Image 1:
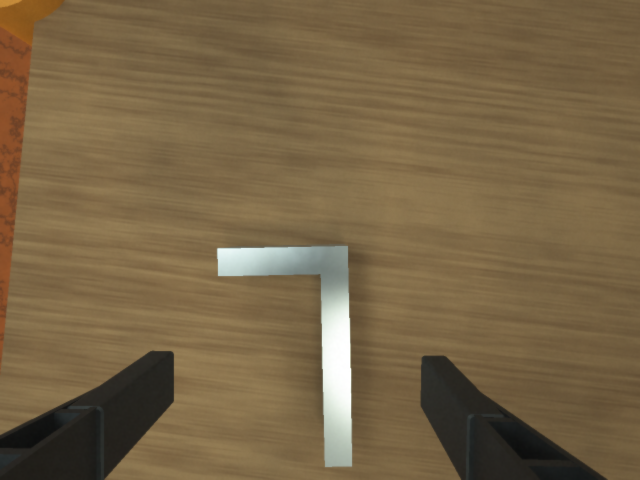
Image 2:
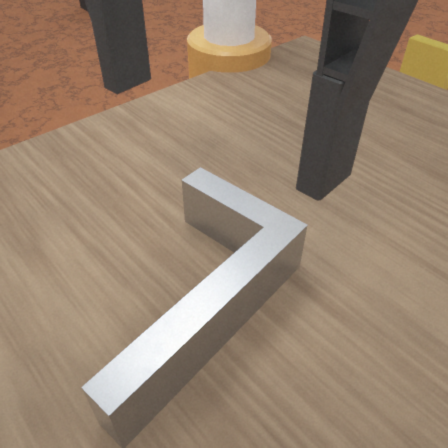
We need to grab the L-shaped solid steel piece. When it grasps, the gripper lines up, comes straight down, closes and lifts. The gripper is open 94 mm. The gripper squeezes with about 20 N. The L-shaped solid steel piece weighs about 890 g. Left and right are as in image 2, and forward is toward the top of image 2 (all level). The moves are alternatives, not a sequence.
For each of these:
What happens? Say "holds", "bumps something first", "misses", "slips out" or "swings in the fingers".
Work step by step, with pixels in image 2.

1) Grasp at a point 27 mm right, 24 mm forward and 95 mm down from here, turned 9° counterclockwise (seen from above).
Open fingertips: (195, 216) and (337, 282)
Their height above the table: 13 mm
Way in: a finger hits the L-shaped solid steel piece at (201, 180).
Answer: bumps something first

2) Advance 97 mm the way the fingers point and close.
Open fingertips: (157, 239) and (283, 332)
Their height above the table: 10 mm
Way in: clear.
The fingers overlap it by 24 mm from their tips.
Width at the pads: 16 mm
Once gripped, the pads press on it head-on.
Weight: about 890 g
Center of mass: (219, 279), 12 mm horizontally from the middle of where it's gripped
The pads can hold that.
Answer: holds

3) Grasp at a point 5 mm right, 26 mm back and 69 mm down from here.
Open fingertips: (154, 237) and (308, 348)
Their height above the table: 39 mm
Way in: clear.
Between the pads: nothing. They close 4 mm short of it.
Answer: misses

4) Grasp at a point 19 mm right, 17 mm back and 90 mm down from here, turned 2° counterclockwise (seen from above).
Open fingertips: (184, 254) and (332, 353)
Their height above the table: 17 mm
Way in: clear.
The fingers overlap it by 17 mm from their tips.
Width at the pads: 16 mm
Once gripped, the pads press on it head-on.
Weight: about 890 g
Center of mass: (219, 279), 12 mm horizontally from the middle of where it's gripped
The pads can hold that.
Answer: holds

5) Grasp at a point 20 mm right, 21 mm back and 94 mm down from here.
Open fingertips: (188, 263) and (332, 369)
Their height above the table: 13 mm
Way in: clear.
The fingers overlap it by 22 mm from their tips.
Width at the pads: 16 mm
Once gripped, the pads press on it head-on.
Weight: about 890 g
Center of mass: (219, 279), 12 mm horizontally from the middle of where it's gripped
The pads can hold that.
Answer: holds
